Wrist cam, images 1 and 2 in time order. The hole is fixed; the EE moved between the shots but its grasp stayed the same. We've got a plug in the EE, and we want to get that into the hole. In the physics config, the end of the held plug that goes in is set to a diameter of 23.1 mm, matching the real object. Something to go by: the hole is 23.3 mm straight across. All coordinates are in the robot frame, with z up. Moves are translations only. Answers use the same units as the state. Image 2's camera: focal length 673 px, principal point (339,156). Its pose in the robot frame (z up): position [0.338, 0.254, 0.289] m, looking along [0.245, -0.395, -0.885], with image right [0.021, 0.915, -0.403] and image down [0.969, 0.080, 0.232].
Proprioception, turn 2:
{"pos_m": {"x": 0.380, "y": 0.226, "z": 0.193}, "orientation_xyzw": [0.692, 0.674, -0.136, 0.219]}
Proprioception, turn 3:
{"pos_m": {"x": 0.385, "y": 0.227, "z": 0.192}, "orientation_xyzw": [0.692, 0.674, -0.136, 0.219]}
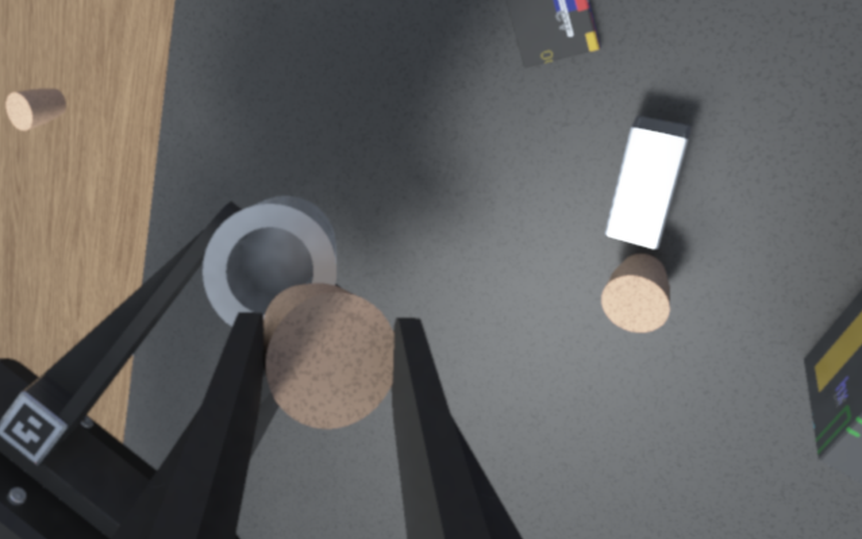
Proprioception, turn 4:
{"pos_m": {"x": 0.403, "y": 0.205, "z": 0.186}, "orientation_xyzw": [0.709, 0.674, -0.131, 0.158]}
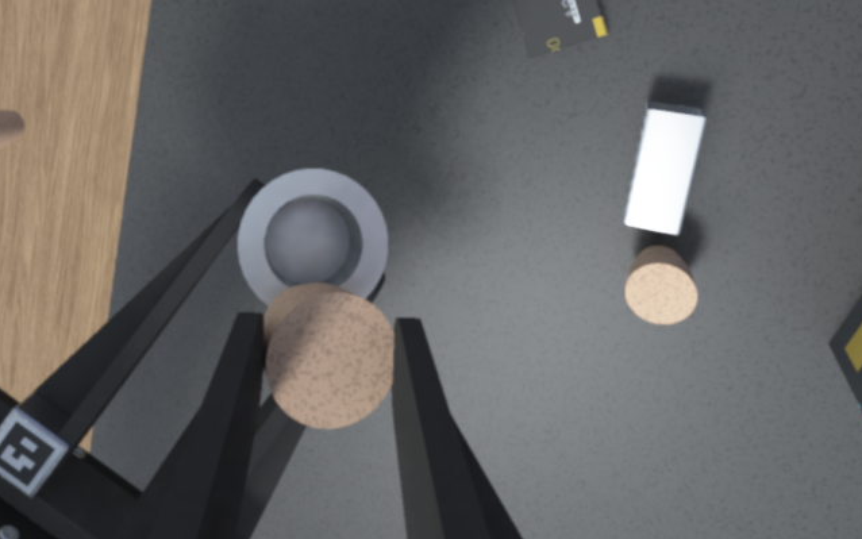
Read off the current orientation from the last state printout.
[0.709, 0.674, -0.131, 0.158]

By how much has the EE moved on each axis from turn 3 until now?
{"x": 0.018, "y": -0.022, "z": -0.006}
